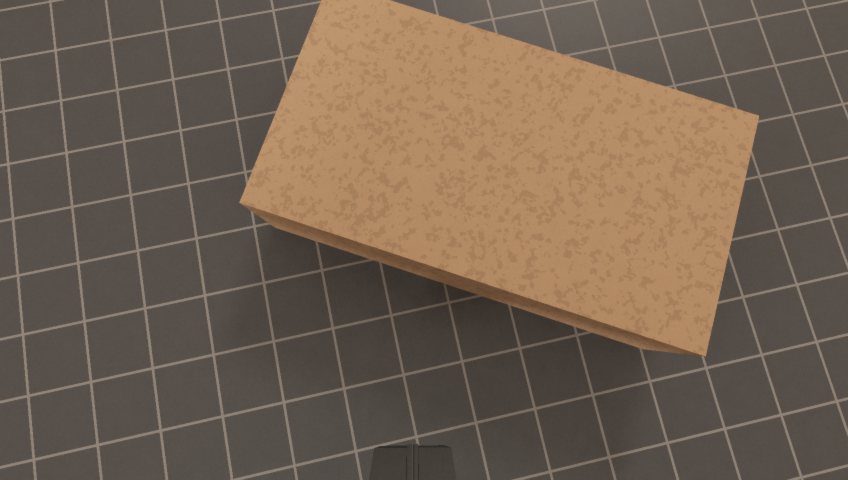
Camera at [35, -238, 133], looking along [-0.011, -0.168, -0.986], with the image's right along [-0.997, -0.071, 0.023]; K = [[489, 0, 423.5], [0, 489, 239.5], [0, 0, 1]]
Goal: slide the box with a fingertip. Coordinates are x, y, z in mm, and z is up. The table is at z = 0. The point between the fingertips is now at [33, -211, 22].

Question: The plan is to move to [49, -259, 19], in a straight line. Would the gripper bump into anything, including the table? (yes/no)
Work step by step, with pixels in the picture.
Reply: Path of the gripper's tip: [412, 454] to [363, 231]
Height above the table: 22 mm to 19 mm
After 42 mm, a finger hits the box at [405, 258].
Answer: yes
